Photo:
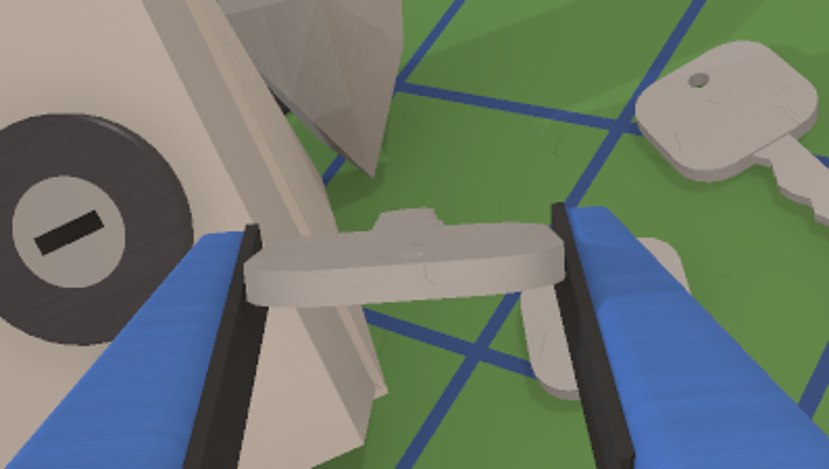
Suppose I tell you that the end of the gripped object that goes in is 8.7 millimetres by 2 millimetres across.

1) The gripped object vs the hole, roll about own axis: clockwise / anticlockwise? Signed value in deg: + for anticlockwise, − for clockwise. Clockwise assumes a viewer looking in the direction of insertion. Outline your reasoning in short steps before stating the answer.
Across its tip, its midline runs from [405, 216] to [425, 215]
Matched to the hole, that would run from [406, 219] to [424, 211]
So it's rolled about 21° clockwise
=> -21
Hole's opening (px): [69, 232]
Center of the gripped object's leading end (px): [415, 215]
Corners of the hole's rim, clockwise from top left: [33, 238], [95, 209], [104, 227], [42, 256]
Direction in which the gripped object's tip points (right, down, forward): [-0.03, -0.24, 0.97]
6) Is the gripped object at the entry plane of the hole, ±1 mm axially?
Yes
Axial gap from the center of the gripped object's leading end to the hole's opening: 0.2 mm
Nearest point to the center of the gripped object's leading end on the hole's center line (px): [68, 233]
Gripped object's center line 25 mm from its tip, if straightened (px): [411, 237]
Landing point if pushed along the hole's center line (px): [415, 215]
